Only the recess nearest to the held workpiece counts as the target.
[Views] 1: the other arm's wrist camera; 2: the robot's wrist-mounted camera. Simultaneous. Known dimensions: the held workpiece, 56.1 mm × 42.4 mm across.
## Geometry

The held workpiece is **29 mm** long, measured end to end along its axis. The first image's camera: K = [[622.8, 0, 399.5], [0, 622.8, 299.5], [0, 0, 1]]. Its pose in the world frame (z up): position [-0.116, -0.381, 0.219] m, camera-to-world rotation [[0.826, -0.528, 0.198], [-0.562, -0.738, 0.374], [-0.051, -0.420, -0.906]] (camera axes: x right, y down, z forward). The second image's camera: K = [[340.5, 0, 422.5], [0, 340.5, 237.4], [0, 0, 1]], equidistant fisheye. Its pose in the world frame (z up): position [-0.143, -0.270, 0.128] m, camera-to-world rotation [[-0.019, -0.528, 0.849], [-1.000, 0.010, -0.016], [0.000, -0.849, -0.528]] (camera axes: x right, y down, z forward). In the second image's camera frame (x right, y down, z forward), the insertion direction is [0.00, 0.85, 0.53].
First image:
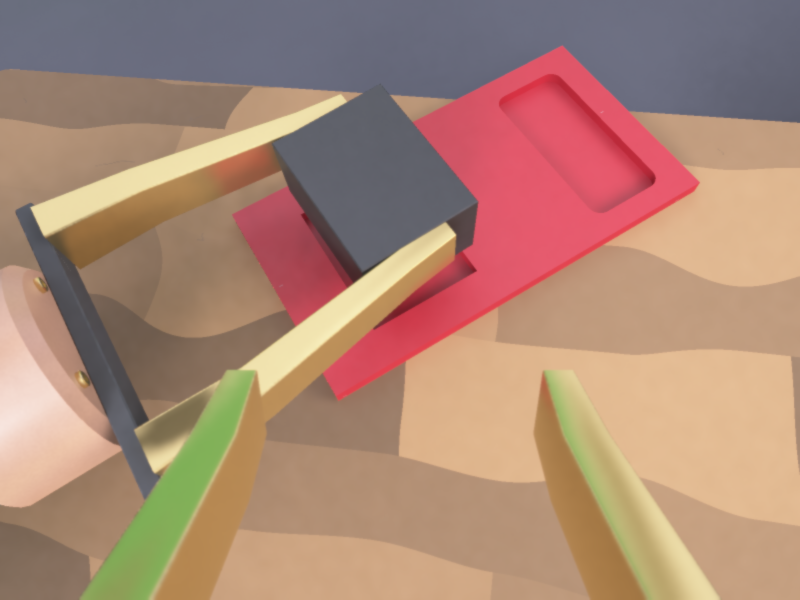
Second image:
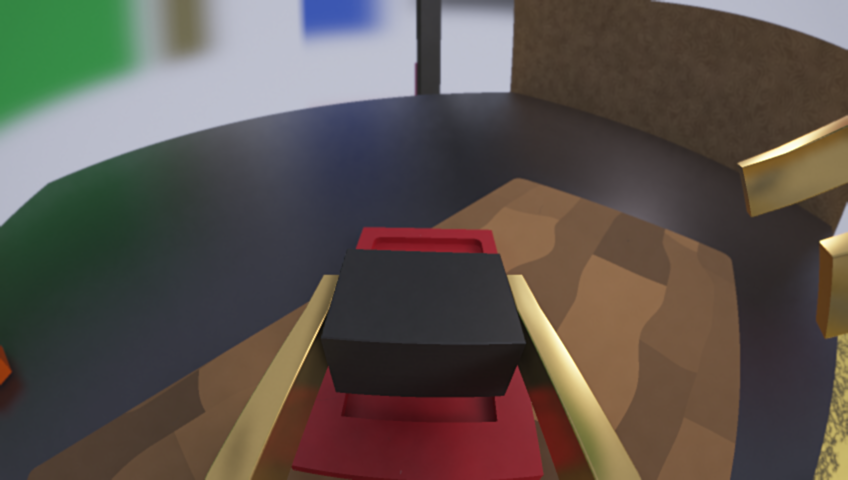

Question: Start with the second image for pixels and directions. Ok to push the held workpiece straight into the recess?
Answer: No. Tilt the held workpiece's rear end 2° left, pivoting on its lower end. Turn it 2° clockwise, as seen from its rear end. Shift the held workpiece 1.5 mm to the far side. Then guide it straight in.
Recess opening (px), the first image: (386, 241)
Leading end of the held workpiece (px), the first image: (378, 217)
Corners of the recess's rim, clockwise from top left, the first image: (300, 214), (397, 164), (477, 270), (373, 330)
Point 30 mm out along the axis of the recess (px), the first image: (380, 197)
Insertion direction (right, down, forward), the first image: [0.05, 0.42, 0.91]
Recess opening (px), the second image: (421, 374)
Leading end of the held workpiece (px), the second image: (420, 348)
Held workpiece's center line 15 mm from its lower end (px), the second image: (422, 321)
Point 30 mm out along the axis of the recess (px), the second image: (420, 325)
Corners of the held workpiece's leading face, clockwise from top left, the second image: (353, 305), (487, 309), (504, 396), (336, 392)
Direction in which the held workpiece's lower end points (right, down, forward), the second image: [-0.04, 0.84, 0.55]
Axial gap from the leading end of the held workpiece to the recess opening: 18.8 mm
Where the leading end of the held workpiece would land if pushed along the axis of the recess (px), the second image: (421, 377)
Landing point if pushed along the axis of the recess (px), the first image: (382, 243)
